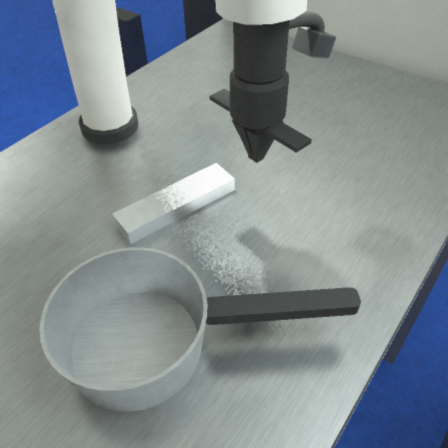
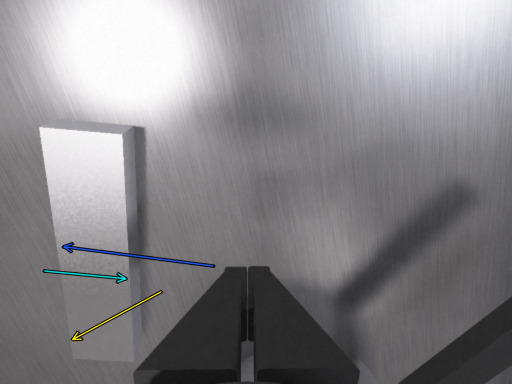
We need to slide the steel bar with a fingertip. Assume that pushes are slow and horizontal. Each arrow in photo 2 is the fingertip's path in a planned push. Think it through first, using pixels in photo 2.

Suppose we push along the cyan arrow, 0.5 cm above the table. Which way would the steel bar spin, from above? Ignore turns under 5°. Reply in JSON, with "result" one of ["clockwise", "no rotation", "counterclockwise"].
Center of mass: (100, 253)
Path: (44, 271) to (125, 278)
Looking along the push, its line passes 2.1 cm right of the center of mass.
Pushing on the right turns it counterclockwise.
Answer: {"result": "counterclockwise"}
